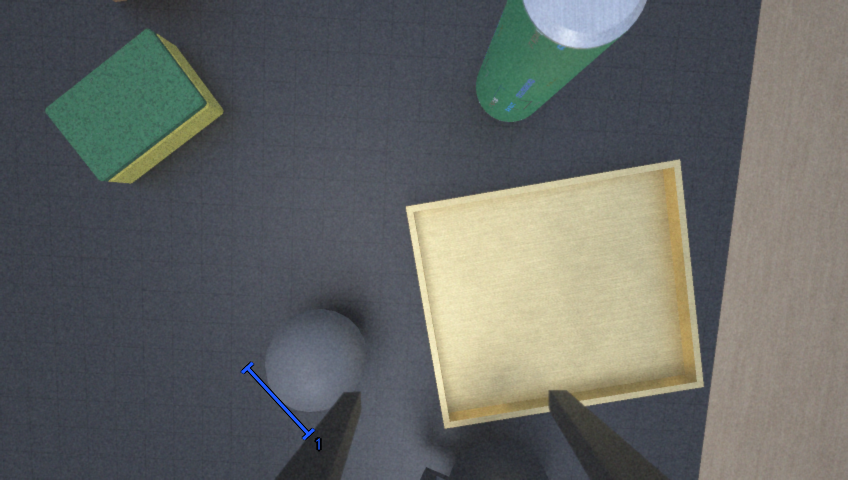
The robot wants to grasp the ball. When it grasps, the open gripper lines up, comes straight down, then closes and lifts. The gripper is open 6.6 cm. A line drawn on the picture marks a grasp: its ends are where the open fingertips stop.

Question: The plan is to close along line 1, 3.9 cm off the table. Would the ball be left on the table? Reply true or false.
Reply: true
